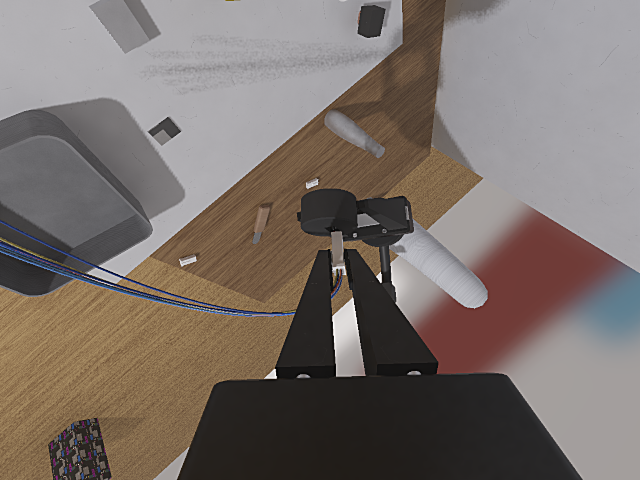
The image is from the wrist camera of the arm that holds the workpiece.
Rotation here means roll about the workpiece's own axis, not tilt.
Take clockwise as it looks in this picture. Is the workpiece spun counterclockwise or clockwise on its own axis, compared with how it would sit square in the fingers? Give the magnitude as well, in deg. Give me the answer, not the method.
counterclockwise, 6 degrees
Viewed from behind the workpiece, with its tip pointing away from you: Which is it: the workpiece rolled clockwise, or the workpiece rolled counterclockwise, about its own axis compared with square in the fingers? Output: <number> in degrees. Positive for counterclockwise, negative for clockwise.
6
